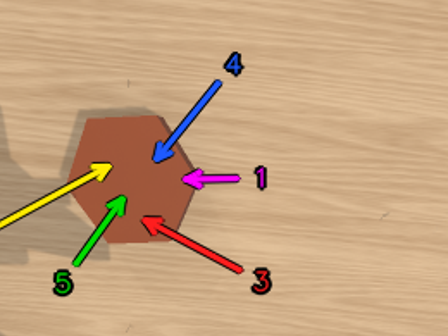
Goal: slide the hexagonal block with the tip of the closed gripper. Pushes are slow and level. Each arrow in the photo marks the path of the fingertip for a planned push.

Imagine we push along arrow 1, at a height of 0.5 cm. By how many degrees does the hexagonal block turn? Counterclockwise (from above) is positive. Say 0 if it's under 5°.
0
